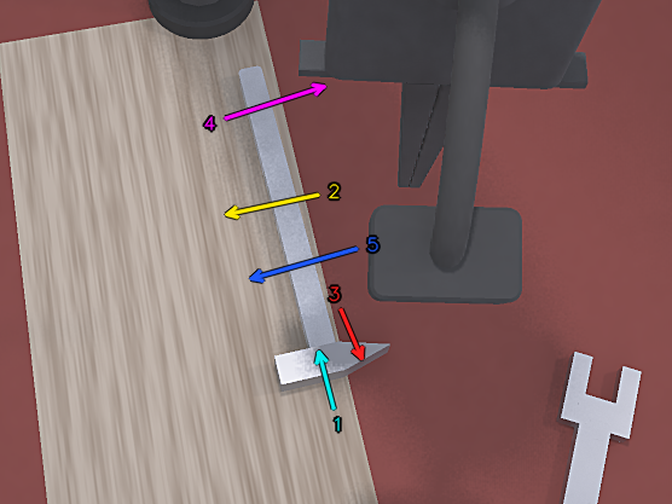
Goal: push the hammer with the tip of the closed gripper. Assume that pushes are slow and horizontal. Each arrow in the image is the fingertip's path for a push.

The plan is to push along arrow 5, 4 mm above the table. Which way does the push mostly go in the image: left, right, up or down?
left

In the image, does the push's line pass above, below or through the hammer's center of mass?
Above it

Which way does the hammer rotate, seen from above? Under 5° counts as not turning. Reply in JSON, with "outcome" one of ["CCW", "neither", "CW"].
{"outcome": "CCW"}
